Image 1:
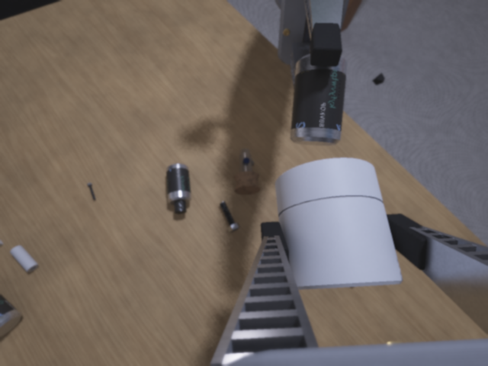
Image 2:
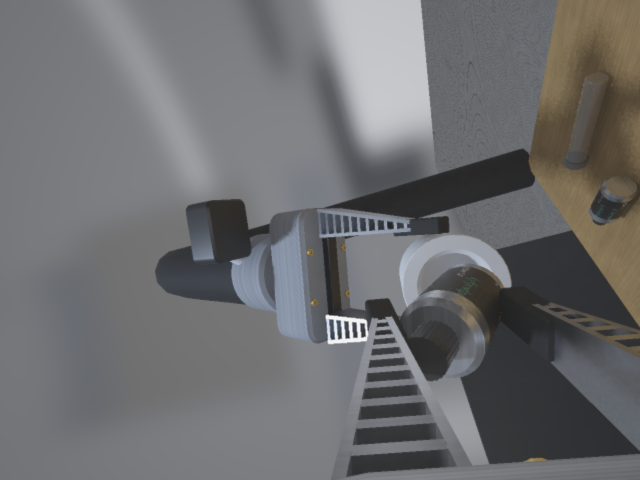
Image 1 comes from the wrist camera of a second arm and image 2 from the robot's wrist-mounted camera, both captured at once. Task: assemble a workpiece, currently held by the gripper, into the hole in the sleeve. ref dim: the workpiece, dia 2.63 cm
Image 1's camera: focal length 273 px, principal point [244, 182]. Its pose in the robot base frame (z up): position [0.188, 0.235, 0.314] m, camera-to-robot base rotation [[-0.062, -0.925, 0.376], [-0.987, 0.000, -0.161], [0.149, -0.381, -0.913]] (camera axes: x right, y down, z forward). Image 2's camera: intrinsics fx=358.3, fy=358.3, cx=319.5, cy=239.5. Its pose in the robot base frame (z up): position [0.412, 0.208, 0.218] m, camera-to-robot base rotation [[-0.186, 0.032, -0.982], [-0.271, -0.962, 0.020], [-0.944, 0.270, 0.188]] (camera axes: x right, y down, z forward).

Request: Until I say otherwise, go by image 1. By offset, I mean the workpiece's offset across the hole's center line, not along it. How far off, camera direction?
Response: 2 mm too far from the camera.
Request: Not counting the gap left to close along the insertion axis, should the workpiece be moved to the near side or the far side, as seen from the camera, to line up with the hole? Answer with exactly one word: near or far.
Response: near
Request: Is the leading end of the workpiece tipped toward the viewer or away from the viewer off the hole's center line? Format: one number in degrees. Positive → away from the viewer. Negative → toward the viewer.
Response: 22
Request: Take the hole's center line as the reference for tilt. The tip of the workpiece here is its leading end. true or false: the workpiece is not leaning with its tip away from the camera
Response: false
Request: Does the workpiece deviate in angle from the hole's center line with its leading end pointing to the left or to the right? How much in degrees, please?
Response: Left, 14 degrees
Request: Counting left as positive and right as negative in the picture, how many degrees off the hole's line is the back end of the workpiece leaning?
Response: -14°
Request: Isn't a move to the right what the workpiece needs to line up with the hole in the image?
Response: Yes
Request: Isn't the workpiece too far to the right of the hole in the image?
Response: No
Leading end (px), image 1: [314, 143]
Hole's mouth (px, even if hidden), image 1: [322, 179]
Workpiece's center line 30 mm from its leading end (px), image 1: [319, 87]
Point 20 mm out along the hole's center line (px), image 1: [316, 144]
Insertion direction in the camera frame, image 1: [0.05, 0.93, -0.37]
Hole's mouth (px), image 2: [455, 286]
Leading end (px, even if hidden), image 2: [471, 293]
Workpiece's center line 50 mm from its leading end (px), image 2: [430, 350]
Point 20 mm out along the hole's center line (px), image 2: [464, 294]
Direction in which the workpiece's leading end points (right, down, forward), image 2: [0.57, -0.21, 0.79]
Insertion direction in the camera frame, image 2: [0.19, -0.04, 0.98]
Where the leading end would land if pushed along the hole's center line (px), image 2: [460, 284]
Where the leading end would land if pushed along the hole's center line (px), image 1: [320, 181]
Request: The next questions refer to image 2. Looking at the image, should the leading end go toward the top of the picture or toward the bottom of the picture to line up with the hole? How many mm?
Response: Down, 1 mm
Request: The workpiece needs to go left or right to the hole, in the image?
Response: Left
